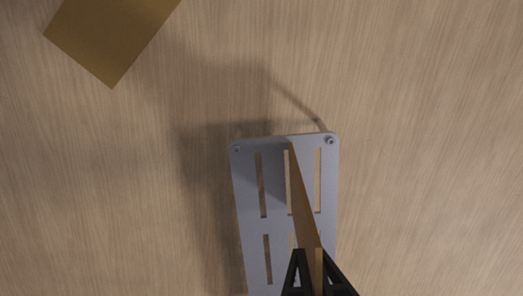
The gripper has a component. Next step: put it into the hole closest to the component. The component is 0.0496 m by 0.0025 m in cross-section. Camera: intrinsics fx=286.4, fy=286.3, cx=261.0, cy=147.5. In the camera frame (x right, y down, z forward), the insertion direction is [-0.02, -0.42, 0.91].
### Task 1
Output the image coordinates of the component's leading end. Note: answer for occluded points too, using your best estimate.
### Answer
(291, 177)

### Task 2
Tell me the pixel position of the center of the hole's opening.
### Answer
(289, 184)

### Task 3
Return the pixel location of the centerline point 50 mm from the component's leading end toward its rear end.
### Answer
(302, 227)

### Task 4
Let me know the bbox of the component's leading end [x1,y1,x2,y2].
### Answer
[287, 142, 294, 209]

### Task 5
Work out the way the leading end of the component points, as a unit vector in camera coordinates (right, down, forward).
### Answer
[-0.01, -0.39, 0.92]

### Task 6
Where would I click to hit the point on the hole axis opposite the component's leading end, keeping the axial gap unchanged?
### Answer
(289, 185)

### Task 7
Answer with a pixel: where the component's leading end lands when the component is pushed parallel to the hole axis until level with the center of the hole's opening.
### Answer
(291, 176)

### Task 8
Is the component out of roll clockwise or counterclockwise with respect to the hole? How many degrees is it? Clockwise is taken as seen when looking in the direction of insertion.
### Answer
0°

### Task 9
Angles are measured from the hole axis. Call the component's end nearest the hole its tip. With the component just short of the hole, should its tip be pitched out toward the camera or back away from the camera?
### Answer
Out toward the camera

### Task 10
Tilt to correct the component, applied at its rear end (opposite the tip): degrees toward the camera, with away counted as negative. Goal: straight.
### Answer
-2°

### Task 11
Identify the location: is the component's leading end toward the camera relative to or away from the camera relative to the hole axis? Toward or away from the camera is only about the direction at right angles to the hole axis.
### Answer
Toward
